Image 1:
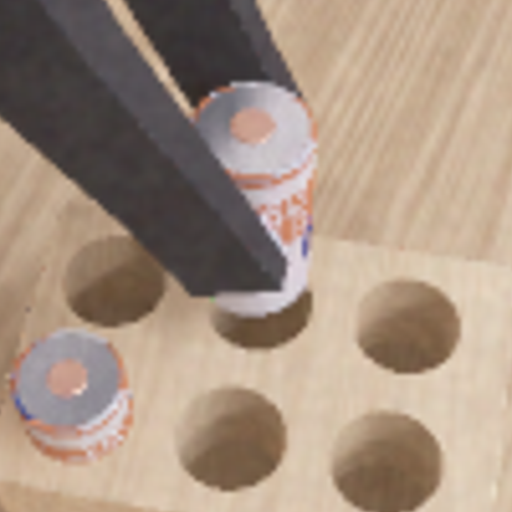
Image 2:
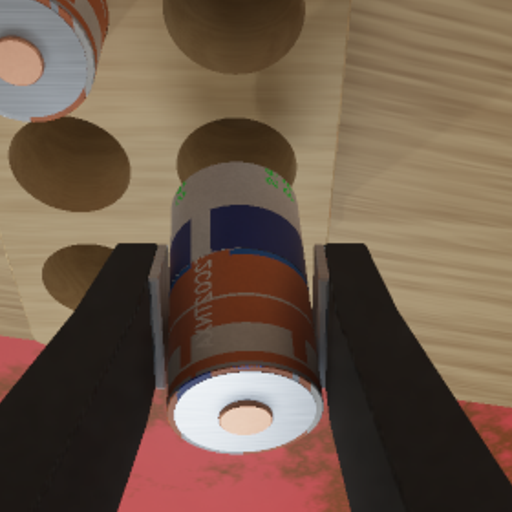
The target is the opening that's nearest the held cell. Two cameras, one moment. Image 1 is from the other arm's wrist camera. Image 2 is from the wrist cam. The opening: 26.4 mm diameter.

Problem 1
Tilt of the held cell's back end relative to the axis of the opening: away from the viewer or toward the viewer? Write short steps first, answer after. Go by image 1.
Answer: Tip at (252, 269)
50 mm back along its center line: (252, 128)
If it were straight, that would be at (248, 140)
The difference has a component of 11.6 px away from the viewer
At about 3.95 px/mm, that's 11.6 / 3.95 = 2.9 mm
Its back end leans asin(2.9 / 50) = 3° that way, so its tip points toward the viewer
Final answer: away

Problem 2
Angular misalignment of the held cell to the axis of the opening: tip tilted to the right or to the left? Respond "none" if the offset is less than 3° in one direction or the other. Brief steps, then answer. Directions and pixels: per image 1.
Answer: Tip at (252, 269)
50 mm back along its center line: (252, 128)
If it were straight, that would be at (248, 140)
The difference has a component of 4.7 px to the right
At about 4.97 px/mm, that's 4.7 / 4.97 = 0.9 mm
Its back end leans asin(0.9 / 50) = 1° that way, so its tip points to the left
Final answer: none

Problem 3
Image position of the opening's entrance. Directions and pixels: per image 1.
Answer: (259, 302)

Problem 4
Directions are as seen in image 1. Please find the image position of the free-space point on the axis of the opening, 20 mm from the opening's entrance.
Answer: (257, 259)

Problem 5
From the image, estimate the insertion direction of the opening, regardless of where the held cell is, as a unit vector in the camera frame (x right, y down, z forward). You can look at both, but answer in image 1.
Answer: [0.02, 0.49, 0.87]

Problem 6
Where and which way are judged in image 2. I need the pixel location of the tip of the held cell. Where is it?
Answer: (234, 211)

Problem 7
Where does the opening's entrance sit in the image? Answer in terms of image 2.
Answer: (236, 168)

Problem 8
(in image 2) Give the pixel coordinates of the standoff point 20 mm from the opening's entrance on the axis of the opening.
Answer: (234, 230)

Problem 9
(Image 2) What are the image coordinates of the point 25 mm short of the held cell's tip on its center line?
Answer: (239, 301)

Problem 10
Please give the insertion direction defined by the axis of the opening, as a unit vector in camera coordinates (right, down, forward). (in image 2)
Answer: [0.00, -0.76, 0.66]

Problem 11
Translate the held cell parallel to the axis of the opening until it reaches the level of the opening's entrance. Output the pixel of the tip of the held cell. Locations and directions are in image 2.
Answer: (236, 163)

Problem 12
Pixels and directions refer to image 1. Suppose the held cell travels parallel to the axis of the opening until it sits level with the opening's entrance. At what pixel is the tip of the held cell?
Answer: (253, 302)

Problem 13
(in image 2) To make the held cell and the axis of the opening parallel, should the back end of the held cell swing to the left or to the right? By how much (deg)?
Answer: 4° left
